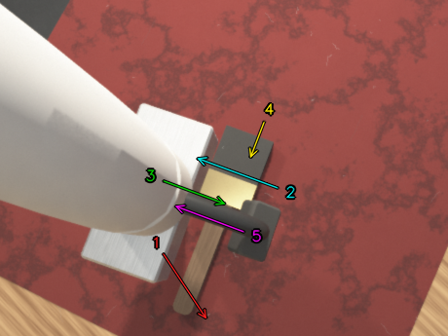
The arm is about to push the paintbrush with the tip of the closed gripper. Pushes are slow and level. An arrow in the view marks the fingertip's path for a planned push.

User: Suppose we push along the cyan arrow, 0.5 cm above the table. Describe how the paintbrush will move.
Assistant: It slides, and turns counterclockwise by about 35° (seen from above).
